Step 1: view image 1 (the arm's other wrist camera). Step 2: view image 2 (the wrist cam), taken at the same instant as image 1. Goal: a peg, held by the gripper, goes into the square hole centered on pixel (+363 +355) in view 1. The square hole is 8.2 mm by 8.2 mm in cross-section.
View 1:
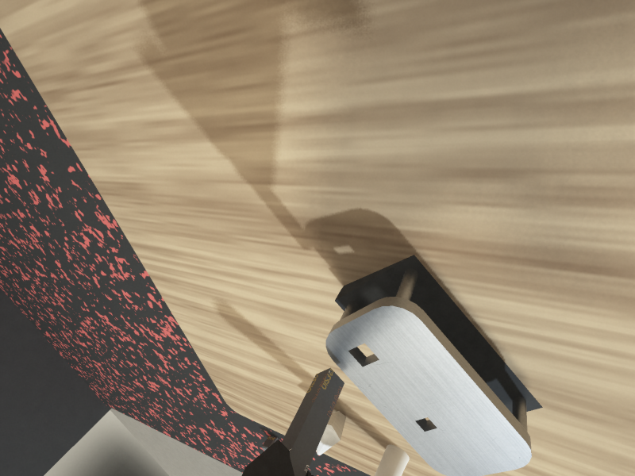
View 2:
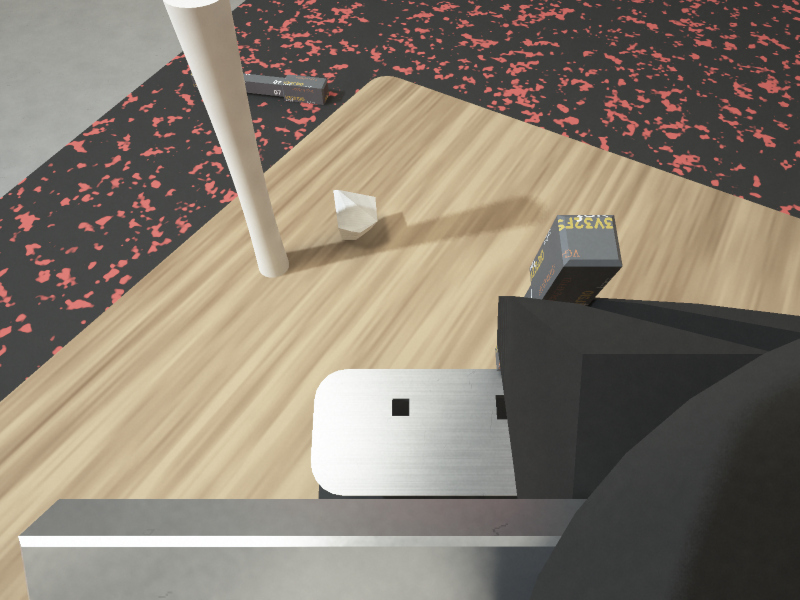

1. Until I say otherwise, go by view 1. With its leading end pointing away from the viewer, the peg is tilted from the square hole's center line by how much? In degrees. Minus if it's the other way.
0
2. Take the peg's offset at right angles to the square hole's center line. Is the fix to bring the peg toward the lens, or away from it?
Toward the lens, 13.0 mm.
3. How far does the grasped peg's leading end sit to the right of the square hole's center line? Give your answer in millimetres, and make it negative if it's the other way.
-7.6
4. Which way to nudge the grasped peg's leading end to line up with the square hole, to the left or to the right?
Right
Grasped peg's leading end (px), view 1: (330, 378)
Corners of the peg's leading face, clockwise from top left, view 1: (316, 373), (330, 367), (344, 382), (329, 388)
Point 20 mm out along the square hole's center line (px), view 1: (346, 398)
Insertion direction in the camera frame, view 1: [0.36, -0.46, 0.81]
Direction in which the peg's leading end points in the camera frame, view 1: [0.36, -0.46, 0.81]
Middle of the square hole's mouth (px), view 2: (508, 407)
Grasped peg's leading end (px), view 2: (507, 359)
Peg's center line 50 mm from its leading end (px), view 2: (544, 306)
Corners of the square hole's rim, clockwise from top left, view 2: (495, 394), (519, 394), (521, 419), (497, 419)
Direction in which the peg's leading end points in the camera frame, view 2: [0.00, 0.37, 0.93]
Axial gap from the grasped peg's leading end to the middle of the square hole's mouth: 5.1 mm
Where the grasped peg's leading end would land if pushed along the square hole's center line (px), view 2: (504, 363)
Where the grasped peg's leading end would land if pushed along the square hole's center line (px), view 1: (334, 368)
